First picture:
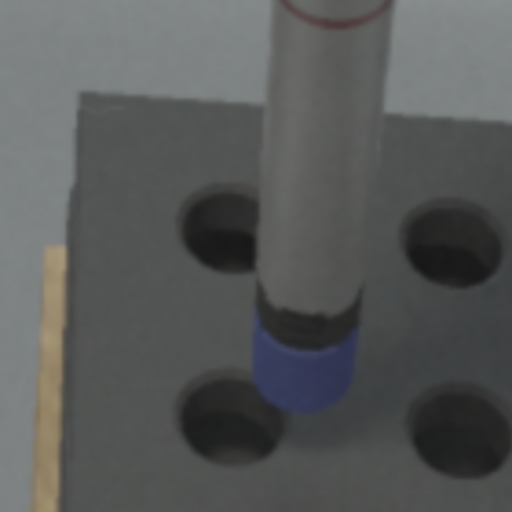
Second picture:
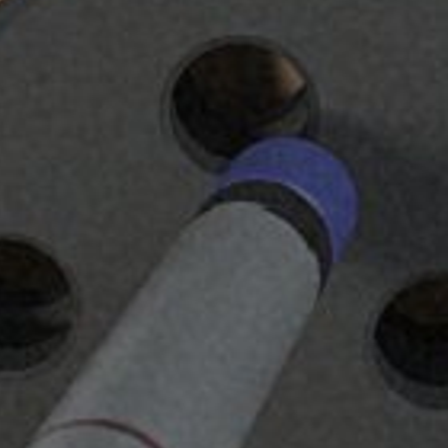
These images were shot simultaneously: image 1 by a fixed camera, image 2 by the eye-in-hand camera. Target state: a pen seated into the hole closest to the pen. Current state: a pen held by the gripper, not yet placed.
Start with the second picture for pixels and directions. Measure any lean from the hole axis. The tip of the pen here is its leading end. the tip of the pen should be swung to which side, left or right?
left
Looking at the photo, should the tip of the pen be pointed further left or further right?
It should be pointed further left.
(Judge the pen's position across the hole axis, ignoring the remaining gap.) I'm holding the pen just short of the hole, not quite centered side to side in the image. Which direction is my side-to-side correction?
Leftward.
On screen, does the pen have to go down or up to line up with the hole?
Up
